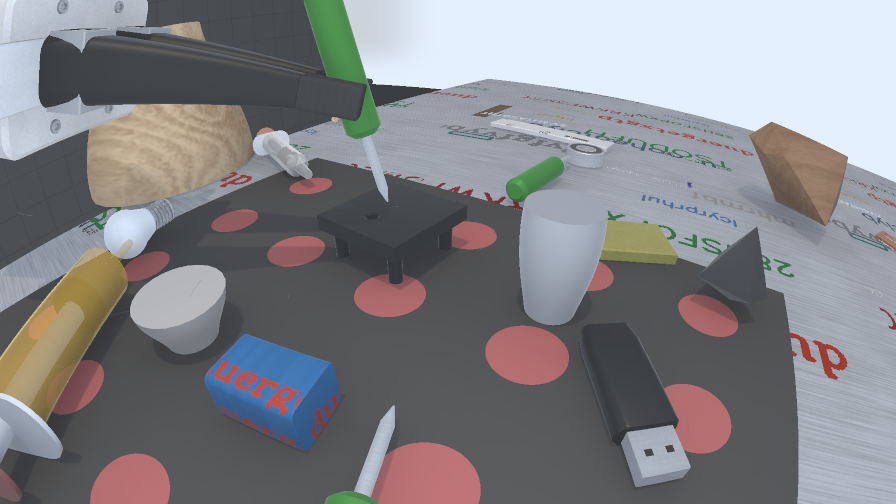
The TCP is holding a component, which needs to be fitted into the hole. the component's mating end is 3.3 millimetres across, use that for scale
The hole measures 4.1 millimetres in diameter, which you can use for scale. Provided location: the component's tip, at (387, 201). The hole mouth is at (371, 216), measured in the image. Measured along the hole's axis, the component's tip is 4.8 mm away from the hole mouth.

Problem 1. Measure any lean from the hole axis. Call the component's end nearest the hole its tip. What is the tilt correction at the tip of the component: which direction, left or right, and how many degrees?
Left, 14.6°
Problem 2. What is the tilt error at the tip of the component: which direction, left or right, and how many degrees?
Right, 14.6°
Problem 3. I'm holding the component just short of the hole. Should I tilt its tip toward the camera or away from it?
Away from the camera.
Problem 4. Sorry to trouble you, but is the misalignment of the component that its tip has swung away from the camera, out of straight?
No
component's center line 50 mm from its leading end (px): (340, 57)
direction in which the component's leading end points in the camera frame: [0.25, 0.85, 0.46]
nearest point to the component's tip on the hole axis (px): (371, 203)
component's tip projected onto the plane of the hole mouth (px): (388, 214)
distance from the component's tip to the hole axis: 6 mm
